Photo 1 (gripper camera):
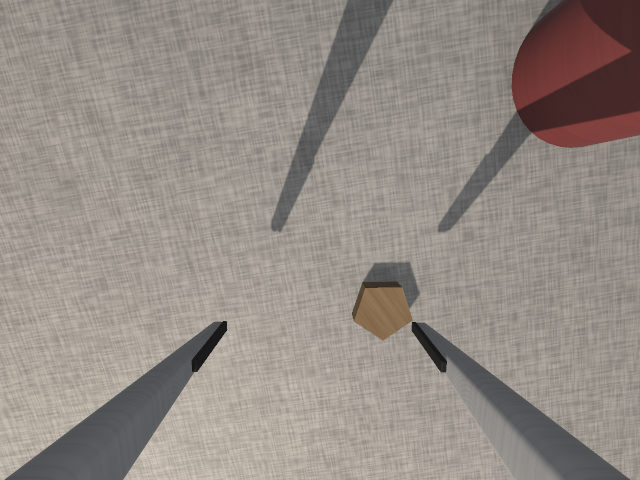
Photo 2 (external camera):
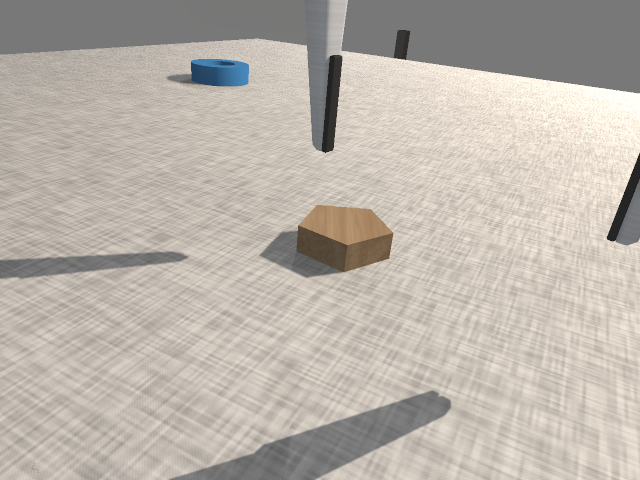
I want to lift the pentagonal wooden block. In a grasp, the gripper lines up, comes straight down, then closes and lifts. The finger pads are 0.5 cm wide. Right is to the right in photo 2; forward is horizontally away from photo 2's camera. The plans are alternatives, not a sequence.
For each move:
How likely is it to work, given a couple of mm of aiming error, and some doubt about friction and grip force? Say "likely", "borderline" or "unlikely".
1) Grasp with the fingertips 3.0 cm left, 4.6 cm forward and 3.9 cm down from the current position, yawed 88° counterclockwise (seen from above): likely
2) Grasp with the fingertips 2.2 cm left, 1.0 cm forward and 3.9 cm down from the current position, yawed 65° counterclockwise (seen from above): unlikely
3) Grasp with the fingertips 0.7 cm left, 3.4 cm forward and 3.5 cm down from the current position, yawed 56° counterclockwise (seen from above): likely
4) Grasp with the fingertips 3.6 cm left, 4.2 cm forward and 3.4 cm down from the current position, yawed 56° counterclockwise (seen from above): likely
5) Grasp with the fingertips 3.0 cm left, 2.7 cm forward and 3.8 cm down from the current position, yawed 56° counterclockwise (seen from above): likely
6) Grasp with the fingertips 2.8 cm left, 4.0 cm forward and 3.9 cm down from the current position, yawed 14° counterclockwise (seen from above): borderline
